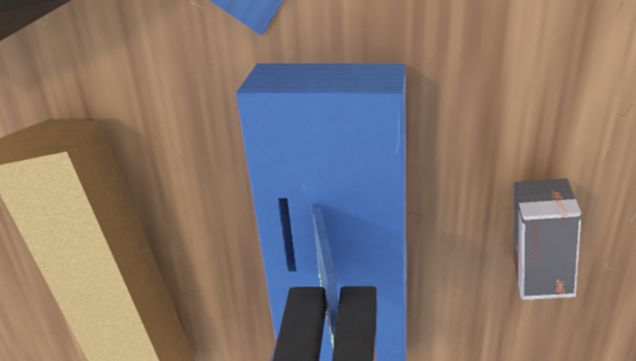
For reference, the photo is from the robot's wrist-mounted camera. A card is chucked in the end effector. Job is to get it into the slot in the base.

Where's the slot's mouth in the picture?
[287, 236]
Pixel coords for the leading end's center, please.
[319, 241]
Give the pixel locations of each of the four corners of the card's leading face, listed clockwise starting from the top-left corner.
[311, 203], [319, 203], [326, 275], [319, 276]
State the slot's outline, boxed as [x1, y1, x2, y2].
[278, 198, 296, 272]
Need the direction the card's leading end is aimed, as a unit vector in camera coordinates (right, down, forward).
[-0.21, -0.53, 0.82]
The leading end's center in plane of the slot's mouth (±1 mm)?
yes
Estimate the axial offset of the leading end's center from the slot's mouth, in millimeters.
0 mm
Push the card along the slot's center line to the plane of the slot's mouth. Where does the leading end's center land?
[319, 240]
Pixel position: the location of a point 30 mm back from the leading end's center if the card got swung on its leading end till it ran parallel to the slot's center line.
[300, 313]
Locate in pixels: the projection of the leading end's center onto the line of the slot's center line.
[287, 237]
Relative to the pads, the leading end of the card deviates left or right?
left
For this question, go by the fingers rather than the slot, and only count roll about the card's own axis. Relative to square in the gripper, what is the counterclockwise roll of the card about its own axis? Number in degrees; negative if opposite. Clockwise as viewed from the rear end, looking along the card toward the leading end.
+0.1
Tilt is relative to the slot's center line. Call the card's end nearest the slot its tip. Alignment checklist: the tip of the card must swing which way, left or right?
right
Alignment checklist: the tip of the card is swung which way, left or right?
left
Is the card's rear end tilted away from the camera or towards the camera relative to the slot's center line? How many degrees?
towards, 5.4 degrees
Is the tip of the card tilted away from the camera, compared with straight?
Yes
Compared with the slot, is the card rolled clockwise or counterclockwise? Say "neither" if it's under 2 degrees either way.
neither
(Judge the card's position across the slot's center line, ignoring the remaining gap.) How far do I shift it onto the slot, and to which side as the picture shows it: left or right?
9 mm to the left
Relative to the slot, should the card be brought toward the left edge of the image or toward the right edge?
It should be brought toward the left edge.
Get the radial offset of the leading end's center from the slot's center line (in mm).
9 mm
